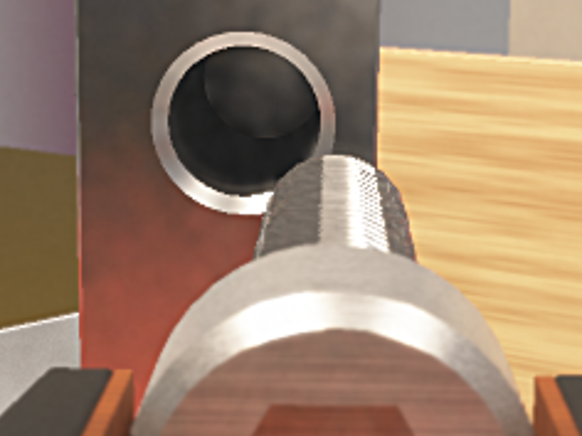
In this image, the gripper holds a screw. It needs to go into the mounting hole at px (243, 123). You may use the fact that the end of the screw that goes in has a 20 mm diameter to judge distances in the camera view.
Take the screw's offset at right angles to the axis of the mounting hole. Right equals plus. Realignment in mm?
-12.2 mm
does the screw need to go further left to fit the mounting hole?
yes
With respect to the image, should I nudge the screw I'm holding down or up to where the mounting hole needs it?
up
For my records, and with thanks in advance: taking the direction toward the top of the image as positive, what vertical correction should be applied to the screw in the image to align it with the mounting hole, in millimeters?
+13.8 mm
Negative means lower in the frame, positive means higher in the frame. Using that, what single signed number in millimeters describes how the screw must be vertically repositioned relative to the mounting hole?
+13.8 mm
